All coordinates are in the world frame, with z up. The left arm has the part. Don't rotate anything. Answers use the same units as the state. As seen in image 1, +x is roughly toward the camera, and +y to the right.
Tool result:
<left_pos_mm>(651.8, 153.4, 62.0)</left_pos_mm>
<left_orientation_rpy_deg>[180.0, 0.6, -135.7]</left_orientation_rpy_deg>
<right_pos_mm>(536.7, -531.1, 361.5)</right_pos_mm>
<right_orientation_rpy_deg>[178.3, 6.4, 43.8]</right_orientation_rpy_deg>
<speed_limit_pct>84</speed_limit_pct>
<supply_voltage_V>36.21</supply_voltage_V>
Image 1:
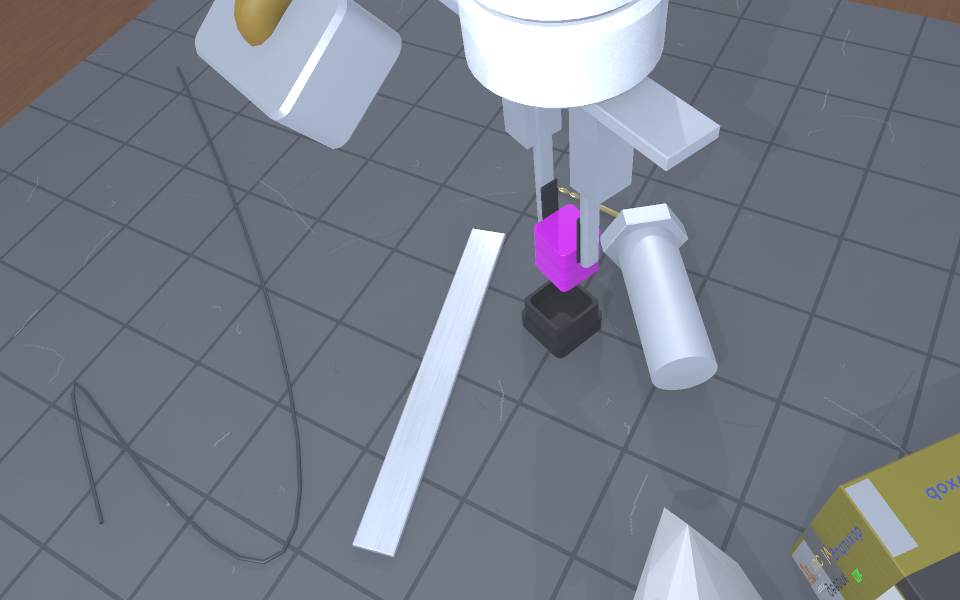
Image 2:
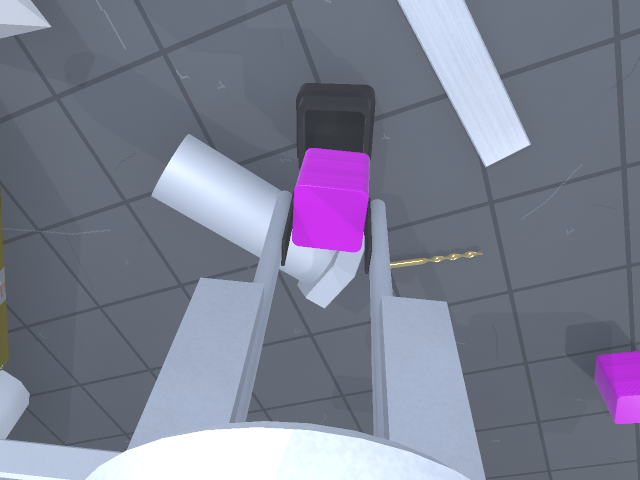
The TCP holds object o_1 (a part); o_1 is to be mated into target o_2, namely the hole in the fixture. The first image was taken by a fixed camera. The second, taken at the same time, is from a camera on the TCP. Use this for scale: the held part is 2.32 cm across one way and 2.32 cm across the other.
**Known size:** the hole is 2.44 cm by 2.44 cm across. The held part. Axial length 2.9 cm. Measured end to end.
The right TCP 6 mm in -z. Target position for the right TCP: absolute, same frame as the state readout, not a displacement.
(536.7, -531.1, 355.5)
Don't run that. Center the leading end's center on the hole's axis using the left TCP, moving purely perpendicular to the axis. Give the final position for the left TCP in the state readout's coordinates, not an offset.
(657.8, 150.8, 62.0)
